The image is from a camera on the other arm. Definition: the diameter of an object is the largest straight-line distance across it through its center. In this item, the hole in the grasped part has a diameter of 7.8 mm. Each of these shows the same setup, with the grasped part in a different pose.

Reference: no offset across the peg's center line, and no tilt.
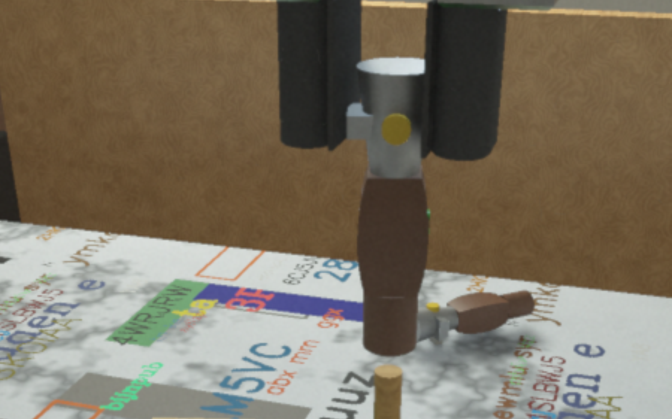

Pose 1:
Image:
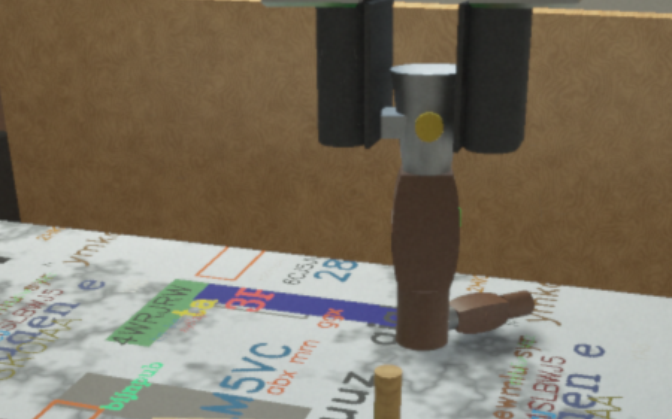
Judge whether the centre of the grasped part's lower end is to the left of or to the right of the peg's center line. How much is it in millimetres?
right, 8.4 mm

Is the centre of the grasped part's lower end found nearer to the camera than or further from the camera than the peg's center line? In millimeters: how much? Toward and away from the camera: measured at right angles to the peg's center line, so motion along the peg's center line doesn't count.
further, 9.2 mm
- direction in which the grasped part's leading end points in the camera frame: [0.02, 0.91, 0.42]
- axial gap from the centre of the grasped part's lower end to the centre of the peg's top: 4.3 mm

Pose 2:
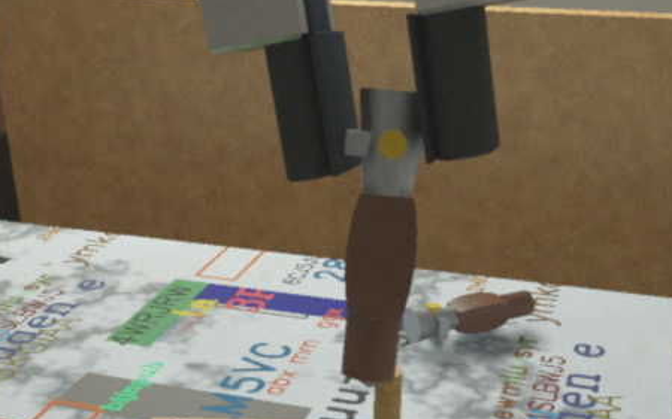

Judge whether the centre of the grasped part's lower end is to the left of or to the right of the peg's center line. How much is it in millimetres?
left, 5.3 mm

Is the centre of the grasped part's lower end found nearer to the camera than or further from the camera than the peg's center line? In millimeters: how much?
nearer, 6.0 mm
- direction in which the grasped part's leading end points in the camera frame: [-0.09, 0.96, 0.27]
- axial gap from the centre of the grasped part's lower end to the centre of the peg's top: 1.8 mm

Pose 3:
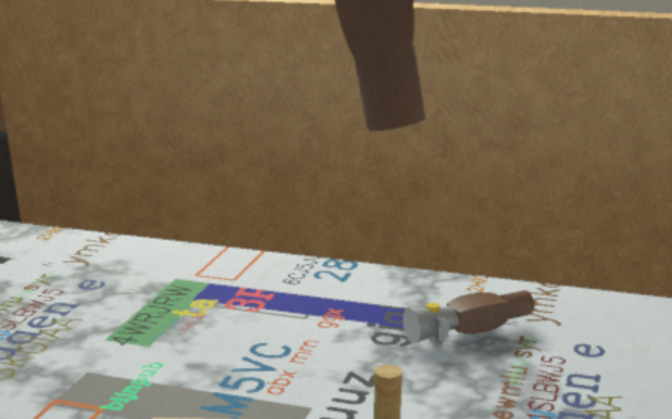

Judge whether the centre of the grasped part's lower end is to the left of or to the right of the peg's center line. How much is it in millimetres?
right, 0.1 mm

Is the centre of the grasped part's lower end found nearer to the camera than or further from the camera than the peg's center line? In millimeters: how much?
further, 0.2 mm
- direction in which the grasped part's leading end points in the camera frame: [0.20, 0.91, 0.37]
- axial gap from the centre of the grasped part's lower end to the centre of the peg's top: 63.5 mm
